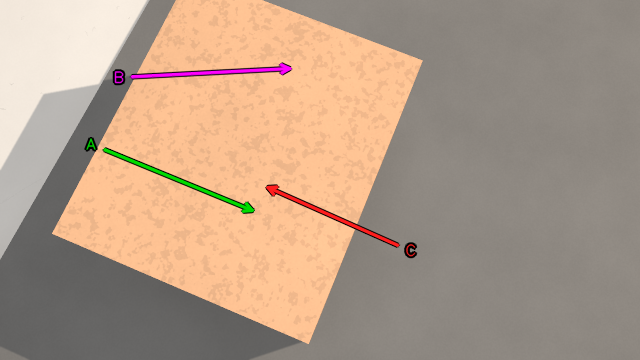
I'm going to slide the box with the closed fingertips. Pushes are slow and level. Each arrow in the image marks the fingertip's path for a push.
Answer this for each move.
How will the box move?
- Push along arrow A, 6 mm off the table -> It slides, and turns counterclockwise by about 40° (seen from above).
